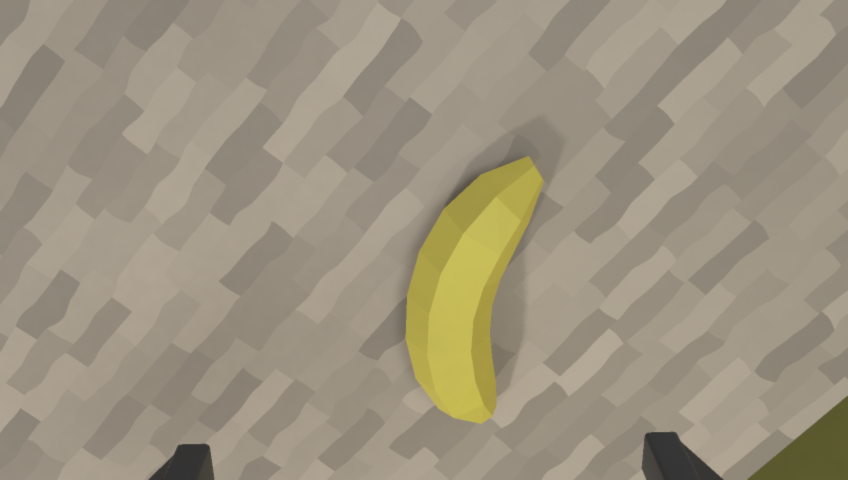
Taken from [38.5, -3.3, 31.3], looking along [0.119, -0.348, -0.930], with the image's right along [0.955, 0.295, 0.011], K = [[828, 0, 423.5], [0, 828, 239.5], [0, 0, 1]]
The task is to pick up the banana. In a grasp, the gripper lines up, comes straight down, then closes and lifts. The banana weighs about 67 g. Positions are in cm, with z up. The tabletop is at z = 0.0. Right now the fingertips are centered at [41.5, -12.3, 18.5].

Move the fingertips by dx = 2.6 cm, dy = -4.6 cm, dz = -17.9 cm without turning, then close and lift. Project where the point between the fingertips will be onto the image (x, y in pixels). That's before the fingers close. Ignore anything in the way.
[448, 293]

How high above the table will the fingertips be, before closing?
0.5 cm

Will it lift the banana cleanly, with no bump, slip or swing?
Yes.

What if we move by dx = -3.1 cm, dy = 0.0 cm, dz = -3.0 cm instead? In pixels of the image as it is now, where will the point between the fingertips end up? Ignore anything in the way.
[289, 336]

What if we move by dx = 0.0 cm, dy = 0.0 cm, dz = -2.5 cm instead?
[427, 383]
